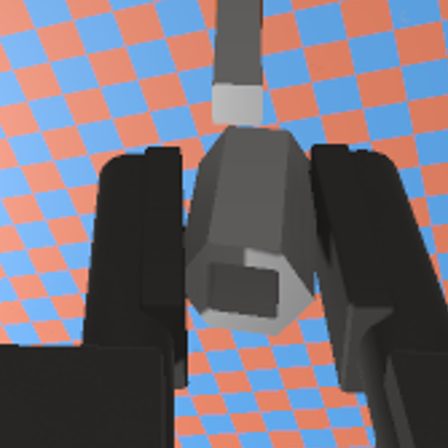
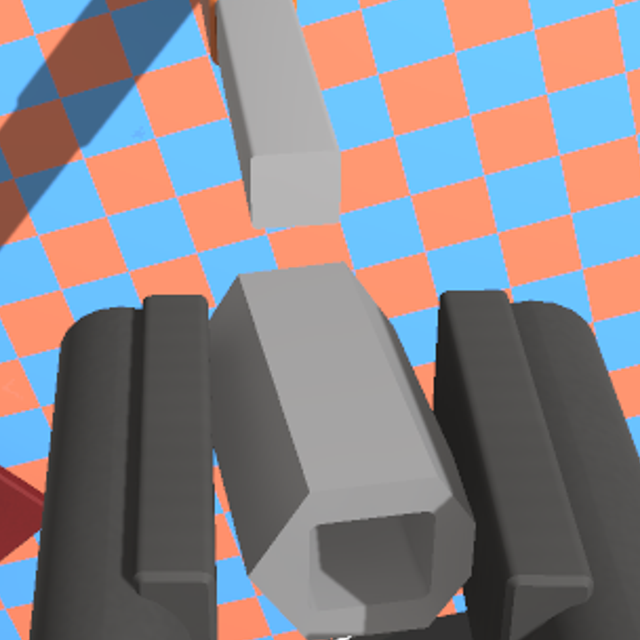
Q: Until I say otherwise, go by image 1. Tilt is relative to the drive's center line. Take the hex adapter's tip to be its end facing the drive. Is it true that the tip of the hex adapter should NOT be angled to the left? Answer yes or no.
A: no
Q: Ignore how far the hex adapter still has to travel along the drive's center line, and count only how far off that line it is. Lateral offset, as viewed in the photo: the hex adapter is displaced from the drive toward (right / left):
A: Right
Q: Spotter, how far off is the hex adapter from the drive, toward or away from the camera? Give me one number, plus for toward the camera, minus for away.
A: +2.2 mm
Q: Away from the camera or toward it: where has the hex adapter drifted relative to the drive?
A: Toward it
